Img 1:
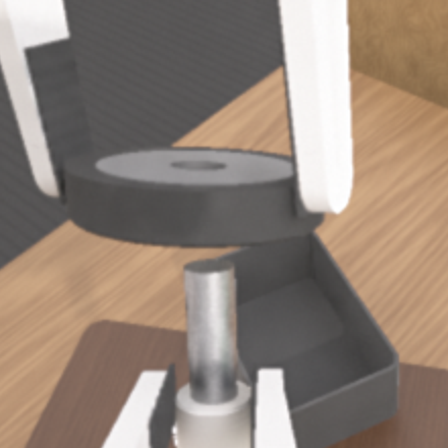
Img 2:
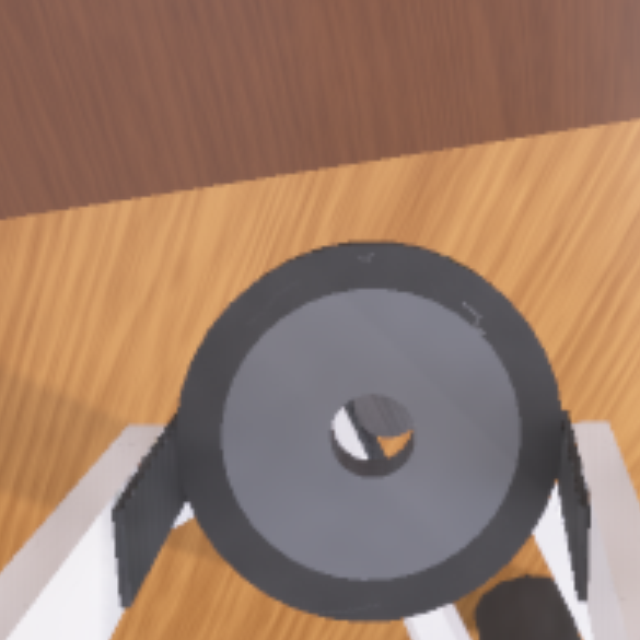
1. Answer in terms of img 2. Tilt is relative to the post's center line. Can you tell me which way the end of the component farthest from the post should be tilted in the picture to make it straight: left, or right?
Left
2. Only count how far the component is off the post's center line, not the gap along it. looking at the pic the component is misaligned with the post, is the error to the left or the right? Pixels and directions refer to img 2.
to the left
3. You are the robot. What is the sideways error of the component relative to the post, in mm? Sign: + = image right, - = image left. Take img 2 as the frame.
-2 mm
